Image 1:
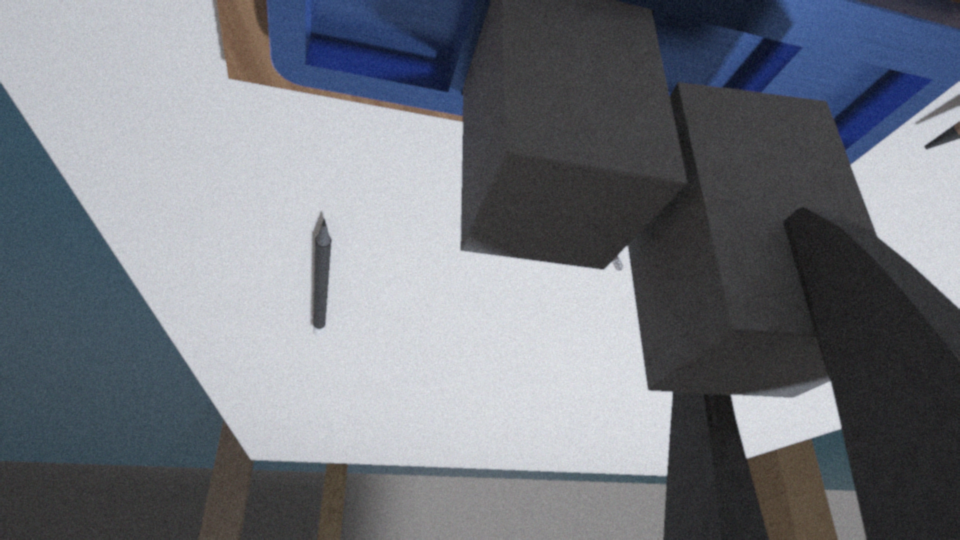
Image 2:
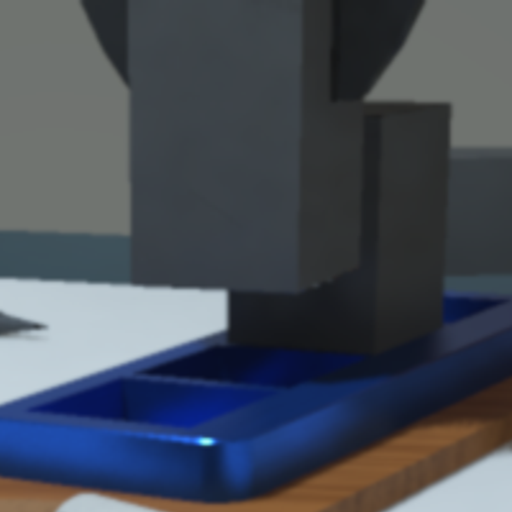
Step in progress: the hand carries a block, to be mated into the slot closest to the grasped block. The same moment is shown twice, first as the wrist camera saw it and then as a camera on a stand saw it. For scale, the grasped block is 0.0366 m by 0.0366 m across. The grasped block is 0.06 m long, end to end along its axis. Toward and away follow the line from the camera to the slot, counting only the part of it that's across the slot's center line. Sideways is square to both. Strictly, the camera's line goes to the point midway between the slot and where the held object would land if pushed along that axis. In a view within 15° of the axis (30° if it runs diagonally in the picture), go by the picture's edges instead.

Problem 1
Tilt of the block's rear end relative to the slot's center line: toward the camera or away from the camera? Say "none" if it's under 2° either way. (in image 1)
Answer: none
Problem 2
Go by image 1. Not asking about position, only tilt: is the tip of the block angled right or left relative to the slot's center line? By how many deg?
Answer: 0°
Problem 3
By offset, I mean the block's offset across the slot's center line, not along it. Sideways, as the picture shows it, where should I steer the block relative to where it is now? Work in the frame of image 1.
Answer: Further left
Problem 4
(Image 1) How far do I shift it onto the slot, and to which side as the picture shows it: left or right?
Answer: 1.4 mm to the left
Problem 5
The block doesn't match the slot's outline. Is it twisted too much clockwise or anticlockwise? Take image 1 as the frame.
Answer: anticlockwise
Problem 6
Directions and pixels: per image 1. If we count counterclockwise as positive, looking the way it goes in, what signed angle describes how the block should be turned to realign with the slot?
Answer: -6°
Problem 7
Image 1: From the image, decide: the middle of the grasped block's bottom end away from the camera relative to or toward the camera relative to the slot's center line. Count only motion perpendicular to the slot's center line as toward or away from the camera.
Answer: away
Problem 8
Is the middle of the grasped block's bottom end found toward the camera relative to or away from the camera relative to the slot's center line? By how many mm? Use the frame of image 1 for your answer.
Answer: away, 1.4 mm
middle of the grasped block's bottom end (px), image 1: (712, 143)
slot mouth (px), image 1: (693, 87)
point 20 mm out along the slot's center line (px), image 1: (707, 145)
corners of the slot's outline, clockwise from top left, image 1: (668, 13), (803, 47), (713, 144), (598, 122)
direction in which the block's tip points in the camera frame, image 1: [0.00, -0.88, 0.48]
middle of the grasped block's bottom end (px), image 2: (246, 277)
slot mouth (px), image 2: (250, 365)
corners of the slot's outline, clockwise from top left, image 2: (130, 374), (216, 344), (369, 356), (289, 388)
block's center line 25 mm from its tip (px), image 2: (248, 154)
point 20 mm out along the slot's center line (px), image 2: (251, 270)
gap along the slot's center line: 18.8 mm
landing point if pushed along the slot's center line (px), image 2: (246, 367)
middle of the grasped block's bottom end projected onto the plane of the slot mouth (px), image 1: (699, 89)
